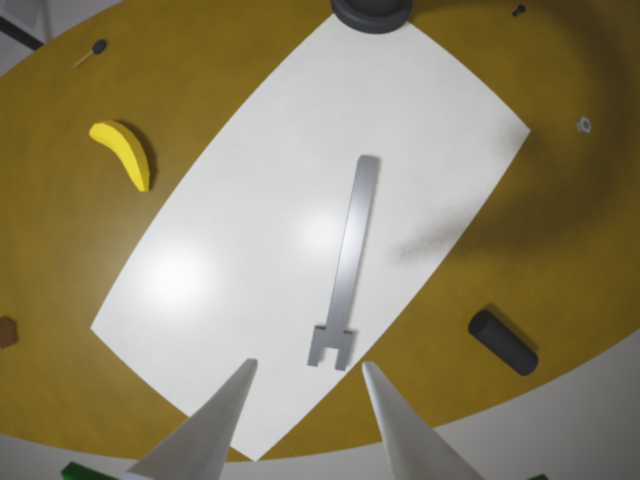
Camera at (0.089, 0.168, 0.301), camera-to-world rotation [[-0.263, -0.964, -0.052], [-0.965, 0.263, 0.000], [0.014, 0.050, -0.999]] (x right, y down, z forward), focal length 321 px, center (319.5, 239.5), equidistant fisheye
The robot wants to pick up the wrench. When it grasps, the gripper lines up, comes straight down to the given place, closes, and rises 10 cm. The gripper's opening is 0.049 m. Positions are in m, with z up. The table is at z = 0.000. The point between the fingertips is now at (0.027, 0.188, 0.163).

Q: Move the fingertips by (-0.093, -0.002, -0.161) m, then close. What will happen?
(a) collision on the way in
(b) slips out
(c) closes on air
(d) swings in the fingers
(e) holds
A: c

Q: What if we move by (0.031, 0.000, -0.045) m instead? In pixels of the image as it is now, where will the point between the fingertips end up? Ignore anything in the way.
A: (296, 284)

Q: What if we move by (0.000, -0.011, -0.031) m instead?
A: (330, 337)

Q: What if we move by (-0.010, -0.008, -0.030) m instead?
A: (329, 355)

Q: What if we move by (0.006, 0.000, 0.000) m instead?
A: (306, 355)
